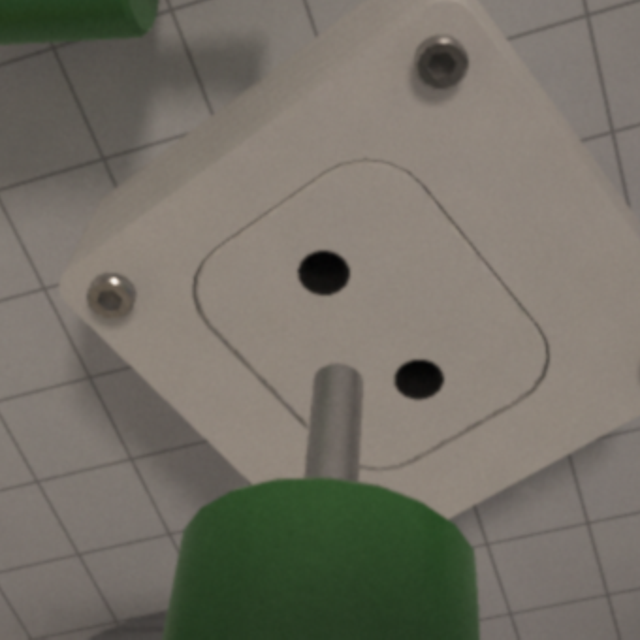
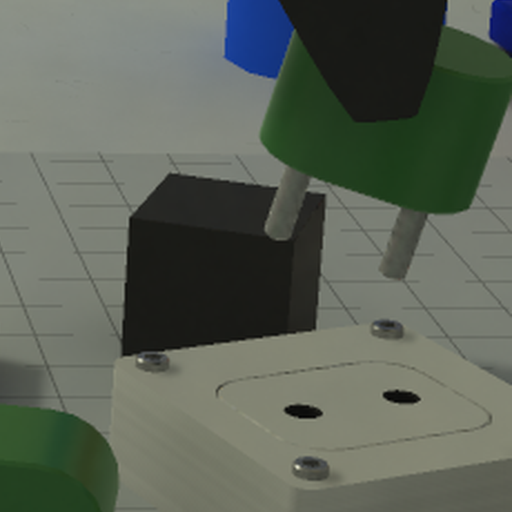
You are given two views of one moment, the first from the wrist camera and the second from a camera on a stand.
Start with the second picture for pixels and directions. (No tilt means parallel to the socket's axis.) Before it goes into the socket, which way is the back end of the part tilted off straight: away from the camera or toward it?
The back end is tilted 3° toward the camera.
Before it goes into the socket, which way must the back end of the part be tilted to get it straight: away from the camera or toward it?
The back end must be tilted 3° away from the camera.
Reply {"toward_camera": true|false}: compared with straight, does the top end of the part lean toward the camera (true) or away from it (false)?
{"toward_camera": true}
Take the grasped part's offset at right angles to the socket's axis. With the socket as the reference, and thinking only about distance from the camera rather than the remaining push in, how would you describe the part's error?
Closer to the camera than the target
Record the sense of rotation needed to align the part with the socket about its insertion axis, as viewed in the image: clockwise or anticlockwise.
anticlockwise
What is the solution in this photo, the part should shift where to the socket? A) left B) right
B
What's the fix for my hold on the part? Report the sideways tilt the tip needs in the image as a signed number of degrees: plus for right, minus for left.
14°
